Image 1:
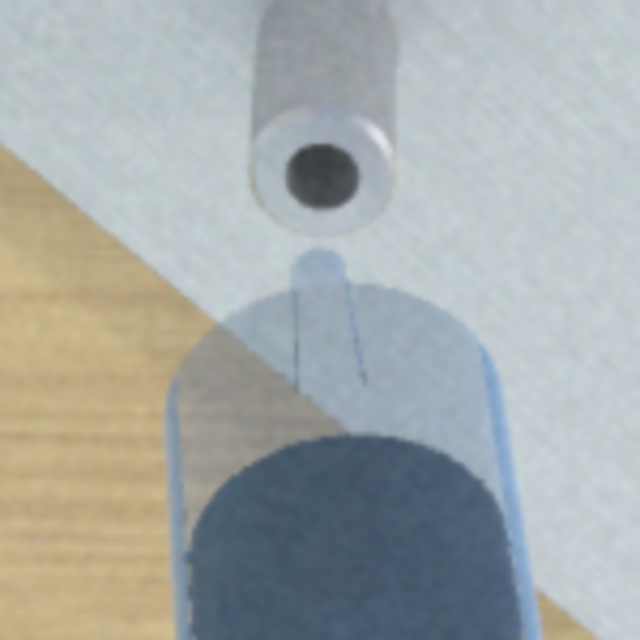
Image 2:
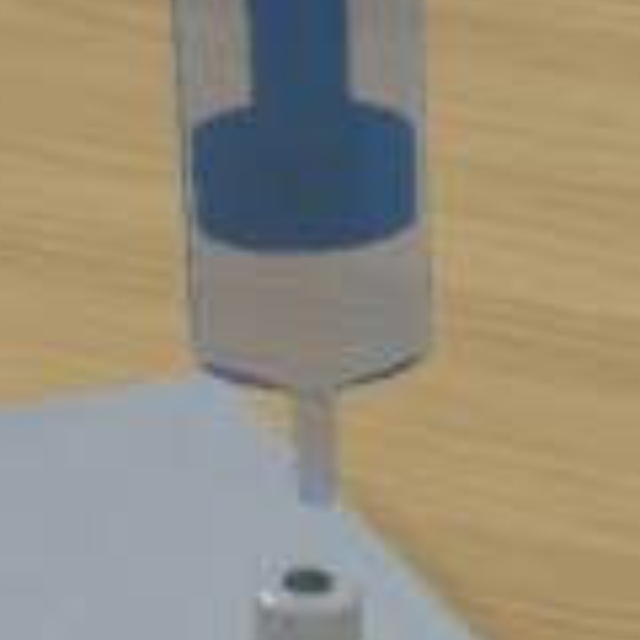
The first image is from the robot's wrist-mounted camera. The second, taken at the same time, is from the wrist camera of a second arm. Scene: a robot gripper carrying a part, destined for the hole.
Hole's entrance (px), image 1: [322, 177]
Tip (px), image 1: [318, 270]
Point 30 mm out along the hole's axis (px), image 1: [309, 554]
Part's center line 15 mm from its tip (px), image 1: [339, 465]
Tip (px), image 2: [319, 499]
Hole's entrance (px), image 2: [308, 581]
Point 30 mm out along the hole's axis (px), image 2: [320, 200]
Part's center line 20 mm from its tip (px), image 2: [307, 237]
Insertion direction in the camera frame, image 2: [-0.03, 0.84, 0.53]
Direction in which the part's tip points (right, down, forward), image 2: [0.04, 0.88, 0.47]
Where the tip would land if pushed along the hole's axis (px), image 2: [316, 572]
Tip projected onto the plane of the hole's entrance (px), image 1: [321, 202]
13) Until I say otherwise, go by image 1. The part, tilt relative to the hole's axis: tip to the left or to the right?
Left
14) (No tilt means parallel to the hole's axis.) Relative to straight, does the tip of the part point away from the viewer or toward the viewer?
toward
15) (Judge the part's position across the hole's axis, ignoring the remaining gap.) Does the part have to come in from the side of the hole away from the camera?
Yes
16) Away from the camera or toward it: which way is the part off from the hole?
away
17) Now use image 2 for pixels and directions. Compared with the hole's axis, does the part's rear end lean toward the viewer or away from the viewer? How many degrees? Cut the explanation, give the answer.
4° away
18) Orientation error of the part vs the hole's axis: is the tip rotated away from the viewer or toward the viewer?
Toward
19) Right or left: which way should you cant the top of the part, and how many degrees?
Right, 4 degrees
